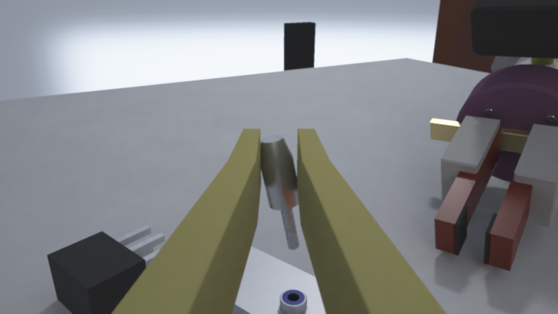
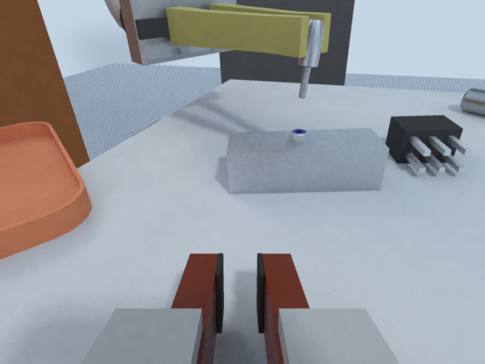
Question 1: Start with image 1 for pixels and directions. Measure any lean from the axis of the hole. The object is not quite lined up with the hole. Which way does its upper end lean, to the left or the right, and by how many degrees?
To the left, 10.5°

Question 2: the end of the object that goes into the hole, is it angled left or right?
right

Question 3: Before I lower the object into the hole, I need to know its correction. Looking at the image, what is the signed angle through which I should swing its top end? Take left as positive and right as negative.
-10.5°
